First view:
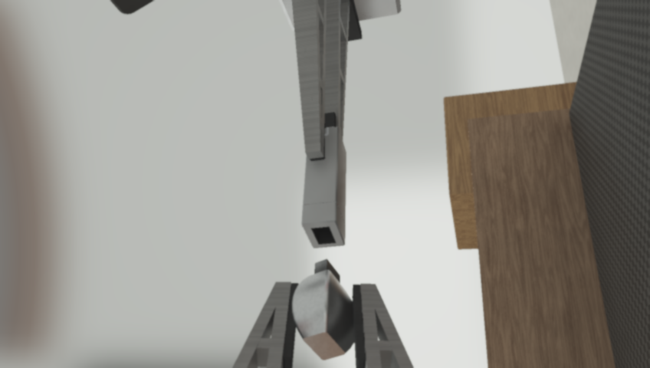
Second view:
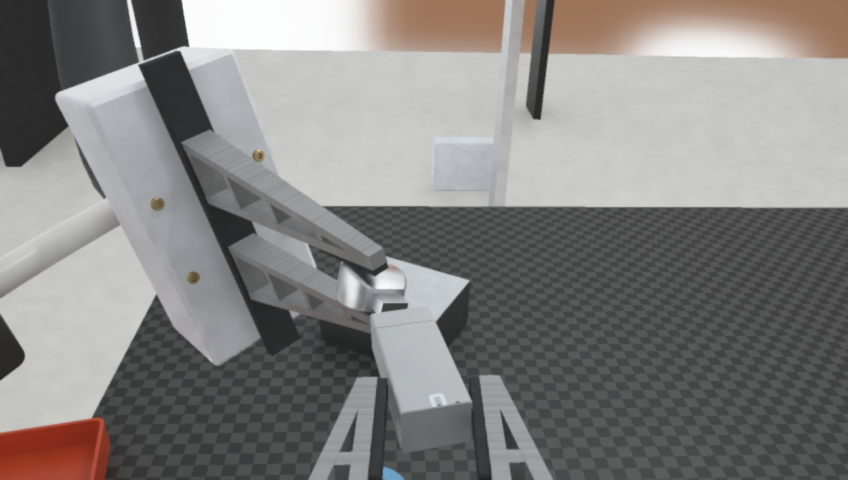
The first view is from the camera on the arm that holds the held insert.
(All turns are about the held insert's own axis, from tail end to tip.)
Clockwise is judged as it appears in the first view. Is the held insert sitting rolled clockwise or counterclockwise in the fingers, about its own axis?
counterclockwise
